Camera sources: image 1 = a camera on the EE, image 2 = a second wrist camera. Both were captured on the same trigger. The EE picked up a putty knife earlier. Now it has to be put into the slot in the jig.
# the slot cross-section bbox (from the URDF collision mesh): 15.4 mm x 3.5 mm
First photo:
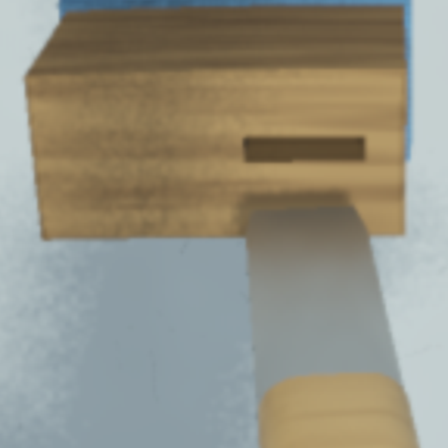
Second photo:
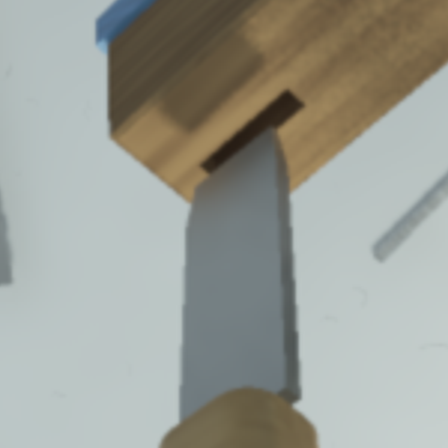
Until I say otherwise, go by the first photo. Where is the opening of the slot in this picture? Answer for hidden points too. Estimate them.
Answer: (304, 149)
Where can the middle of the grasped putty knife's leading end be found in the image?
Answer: (302, 212)
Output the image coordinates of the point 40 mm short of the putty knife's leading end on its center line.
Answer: (327, 382)
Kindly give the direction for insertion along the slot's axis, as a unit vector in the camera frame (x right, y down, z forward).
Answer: [0.00, -0.56, 0.83]
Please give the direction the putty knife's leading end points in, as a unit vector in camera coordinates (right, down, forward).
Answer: [-0.11, -0.55, 0.83]
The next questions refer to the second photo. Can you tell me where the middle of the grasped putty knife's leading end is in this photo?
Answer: (236, 159)
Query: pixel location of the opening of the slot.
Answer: (251, 135)
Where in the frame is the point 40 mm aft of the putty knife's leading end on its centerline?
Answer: (237, 384)
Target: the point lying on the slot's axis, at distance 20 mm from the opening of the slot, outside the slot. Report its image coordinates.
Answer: (267, 217)
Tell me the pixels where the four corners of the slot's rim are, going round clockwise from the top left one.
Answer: (198, 165), (287, 88), (305, 105), (217, 181)
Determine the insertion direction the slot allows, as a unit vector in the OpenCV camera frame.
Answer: [-0.07, -0.69, 0.72]
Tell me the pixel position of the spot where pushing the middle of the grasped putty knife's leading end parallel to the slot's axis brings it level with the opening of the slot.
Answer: (229, 118)
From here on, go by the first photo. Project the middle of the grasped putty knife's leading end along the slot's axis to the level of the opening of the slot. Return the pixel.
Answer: (307, 177)
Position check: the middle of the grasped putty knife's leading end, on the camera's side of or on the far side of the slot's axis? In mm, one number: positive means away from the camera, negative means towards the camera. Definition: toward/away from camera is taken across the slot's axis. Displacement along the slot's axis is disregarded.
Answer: 3.8
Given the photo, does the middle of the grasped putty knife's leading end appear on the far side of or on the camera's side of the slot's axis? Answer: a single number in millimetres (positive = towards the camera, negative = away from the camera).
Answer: -3.8
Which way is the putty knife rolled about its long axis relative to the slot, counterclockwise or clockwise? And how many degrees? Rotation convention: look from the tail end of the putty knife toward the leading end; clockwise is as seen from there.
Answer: 0 deg
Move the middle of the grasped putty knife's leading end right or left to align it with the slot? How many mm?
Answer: left, 0.7 mm
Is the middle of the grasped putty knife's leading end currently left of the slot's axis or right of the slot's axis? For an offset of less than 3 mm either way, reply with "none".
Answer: none
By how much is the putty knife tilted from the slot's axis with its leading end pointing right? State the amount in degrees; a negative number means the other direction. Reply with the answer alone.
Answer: -6
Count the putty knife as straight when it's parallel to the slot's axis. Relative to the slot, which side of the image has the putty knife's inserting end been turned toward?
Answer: Left
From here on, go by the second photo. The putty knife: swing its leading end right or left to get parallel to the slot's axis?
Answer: left
